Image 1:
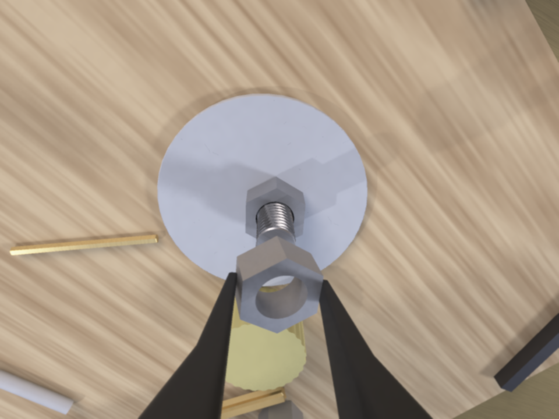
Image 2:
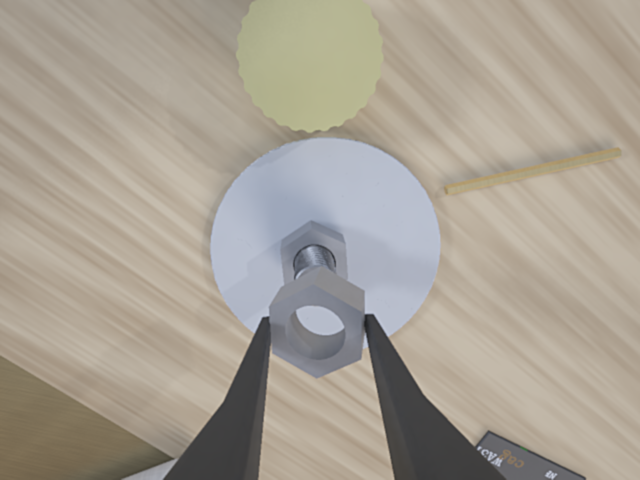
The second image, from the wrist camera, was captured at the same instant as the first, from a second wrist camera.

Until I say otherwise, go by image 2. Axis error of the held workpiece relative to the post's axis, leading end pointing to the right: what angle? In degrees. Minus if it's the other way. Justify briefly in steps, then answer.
Leading end at (323,310)
10 mm back along its center line: (317,326)
If it were straight, that would be at (324,326)
The difference has a component of 7.2 px to the left
At about 3.52 px/mm, that's 7.2 / 3.52 = 2.0 mm
Its back end leans asin(2.0 / 10) = 12° that way, so its leading end points to the right
=> +12
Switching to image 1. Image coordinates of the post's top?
(275,245)
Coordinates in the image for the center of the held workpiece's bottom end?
(272,272)
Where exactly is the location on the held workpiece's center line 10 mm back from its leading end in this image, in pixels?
(279,290)
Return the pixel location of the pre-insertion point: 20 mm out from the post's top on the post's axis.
(276,276)
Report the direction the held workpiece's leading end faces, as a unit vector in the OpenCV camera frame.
[-0.23, -0.44, 0.87]
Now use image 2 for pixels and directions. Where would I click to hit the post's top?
(316,286)
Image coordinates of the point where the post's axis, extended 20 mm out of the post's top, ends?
(318,313)
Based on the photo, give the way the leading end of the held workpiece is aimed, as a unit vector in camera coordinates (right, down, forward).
[0.17, -0.31, 0.94]
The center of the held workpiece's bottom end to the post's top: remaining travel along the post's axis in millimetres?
18.1 mm
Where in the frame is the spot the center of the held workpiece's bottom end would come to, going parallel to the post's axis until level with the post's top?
(320,286)
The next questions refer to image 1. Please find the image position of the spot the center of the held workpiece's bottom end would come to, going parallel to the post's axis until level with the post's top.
(272,244)
